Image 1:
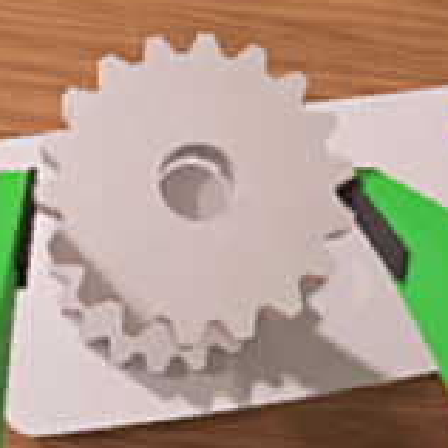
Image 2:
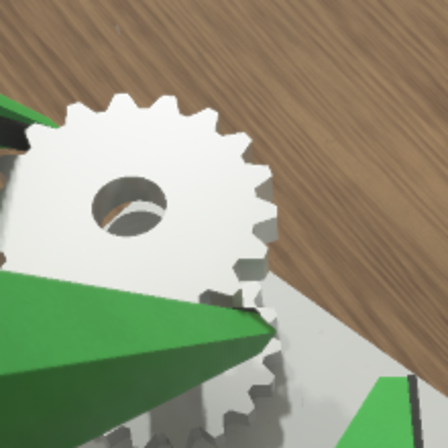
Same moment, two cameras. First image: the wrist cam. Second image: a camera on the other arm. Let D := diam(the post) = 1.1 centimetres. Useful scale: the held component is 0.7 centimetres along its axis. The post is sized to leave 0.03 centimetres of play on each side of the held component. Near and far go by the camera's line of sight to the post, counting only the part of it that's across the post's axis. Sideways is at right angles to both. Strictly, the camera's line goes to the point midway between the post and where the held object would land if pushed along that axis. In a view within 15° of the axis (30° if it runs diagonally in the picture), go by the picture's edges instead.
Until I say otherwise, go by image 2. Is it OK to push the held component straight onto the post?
Yes. It's lined up and straight, so push it straight on.
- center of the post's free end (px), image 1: x=190, y=199
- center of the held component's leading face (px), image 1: x=193, y=194
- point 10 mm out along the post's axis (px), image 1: x=198, y=180
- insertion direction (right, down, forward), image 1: [0.00, 0.37, 0.93]
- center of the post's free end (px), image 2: x=138, y=238
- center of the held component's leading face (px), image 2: x=136, y=230
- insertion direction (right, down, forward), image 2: [-0.10, 0.47, 0.88]
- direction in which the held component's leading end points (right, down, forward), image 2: [-0.09, 0.47, 0.88]
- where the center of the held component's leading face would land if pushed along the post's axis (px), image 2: x=139, y=238
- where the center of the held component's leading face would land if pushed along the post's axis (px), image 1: x=191, y=199
